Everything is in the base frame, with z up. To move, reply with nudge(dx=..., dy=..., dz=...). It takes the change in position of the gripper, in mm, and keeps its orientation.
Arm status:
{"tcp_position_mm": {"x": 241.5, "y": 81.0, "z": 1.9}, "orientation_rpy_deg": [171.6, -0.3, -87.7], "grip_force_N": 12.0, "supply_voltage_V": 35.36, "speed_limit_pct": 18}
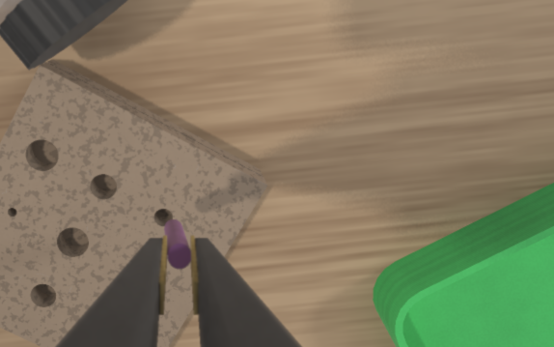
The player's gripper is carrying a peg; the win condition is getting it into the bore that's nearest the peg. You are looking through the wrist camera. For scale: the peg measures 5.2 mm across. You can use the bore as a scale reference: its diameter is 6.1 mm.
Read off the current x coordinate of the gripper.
241.5

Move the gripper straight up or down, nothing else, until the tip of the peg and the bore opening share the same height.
nudge(dx=0.0, dy=0.0, dz=-16.1)
